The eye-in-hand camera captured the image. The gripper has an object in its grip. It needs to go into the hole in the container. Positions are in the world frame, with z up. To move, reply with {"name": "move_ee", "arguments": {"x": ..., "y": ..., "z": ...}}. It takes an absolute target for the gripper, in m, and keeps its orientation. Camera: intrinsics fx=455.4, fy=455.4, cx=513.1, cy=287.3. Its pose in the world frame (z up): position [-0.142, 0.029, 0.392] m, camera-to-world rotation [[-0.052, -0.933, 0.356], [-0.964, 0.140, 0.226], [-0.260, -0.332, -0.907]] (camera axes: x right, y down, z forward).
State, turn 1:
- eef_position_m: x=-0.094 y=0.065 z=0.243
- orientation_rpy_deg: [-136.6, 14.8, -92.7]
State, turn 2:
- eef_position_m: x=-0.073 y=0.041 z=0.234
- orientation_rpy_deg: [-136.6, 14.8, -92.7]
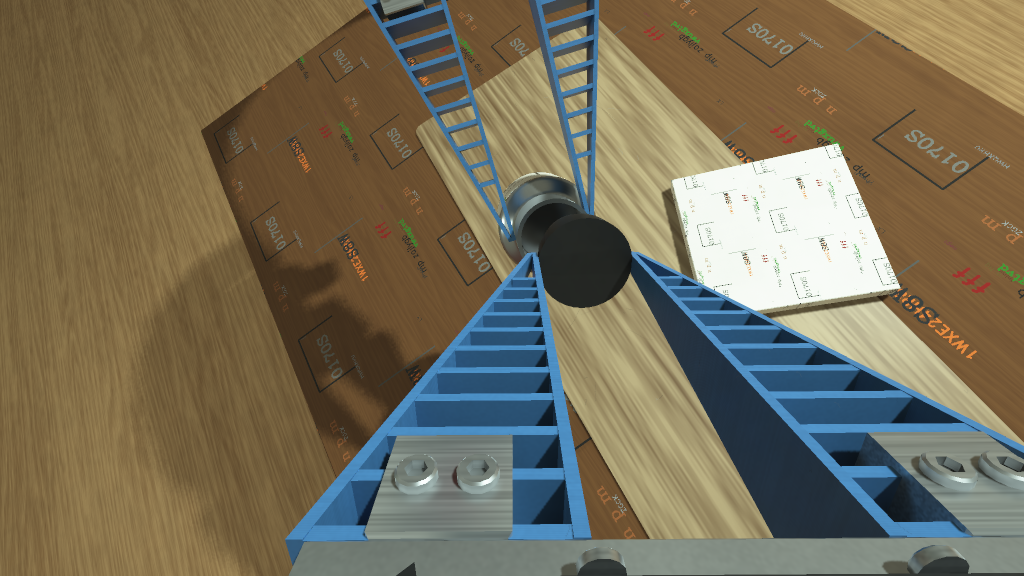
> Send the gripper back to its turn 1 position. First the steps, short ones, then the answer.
Now at x=-0.073 y=0.041 z=0.234
Move by x=-0.021 y=0.024 z=0.009
x: -0.073 - 0.021 = -0.094
y: 0.041 + 0.024 = 0.065
z: 0.234 + 0.009 = 0.243
Answer: {"name": "move_ee", "arguments": {"x": -0.094, "y": 0.065, "z": 0.243}}
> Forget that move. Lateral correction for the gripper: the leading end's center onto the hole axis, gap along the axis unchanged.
{"name": "move_ee", "arguments": {"x": -0.074, "y": 0.045, "z": 0.234}}
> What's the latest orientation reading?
[-136.6, 14.8, -92.7]
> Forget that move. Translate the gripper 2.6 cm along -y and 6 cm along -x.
{"name": "move_ee", "arguments": {"x": -0.133, "y": 0.015, "z": 0.234}}
